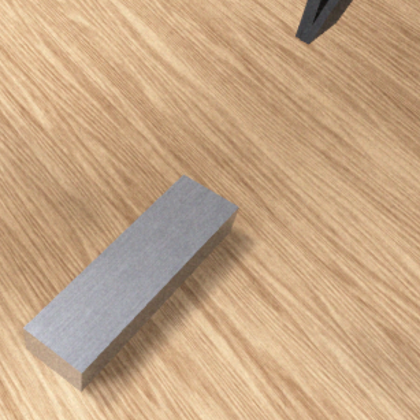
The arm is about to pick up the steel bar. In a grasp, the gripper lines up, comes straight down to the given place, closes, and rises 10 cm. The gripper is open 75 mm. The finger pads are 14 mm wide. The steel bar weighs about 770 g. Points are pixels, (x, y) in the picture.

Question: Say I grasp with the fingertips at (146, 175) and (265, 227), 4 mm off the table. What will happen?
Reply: It slips out as the fingers close.
